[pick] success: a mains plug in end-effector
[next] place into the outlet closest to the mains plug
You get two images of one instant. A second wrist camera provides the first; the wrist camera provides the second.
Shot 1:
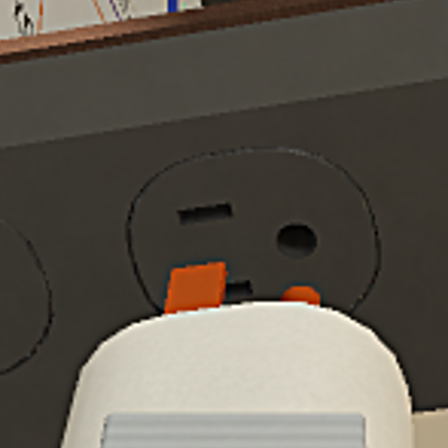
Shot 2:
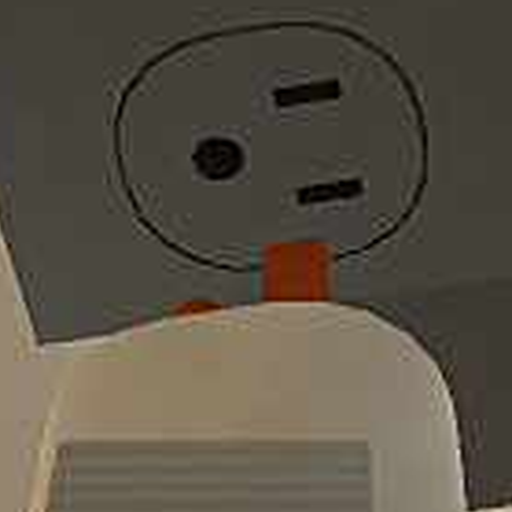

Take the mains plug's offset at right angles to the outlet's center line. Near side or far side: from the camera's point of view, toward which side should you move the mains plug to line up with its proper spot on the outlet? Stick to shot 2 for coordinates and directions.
Near side
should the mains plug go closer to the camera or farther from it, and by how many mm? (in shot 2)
closer to the camera, 5 mm
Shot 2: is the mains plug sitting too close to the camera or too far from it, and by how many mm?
too far from the camera, 5 mm
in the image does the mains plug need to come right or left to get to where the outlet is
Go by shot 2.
right
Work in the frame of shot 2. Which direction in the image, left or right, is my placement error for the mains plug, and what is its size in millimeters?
Left, 1 mm
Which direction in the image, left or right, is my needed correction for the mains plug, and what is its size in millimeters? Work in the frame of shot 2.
Right, 1 mm
